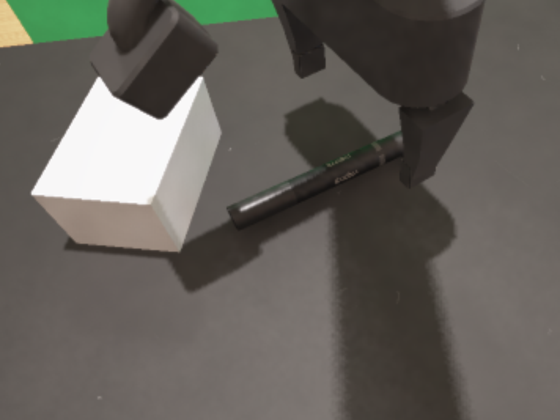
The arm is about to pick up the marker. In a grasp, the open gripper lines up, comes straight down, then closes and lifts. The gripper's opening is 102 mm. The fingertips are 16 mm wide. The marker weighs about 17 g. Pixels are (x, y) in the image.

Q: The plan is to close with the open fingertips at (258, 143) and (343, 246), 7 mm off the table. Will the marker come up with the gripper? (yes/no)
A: yes
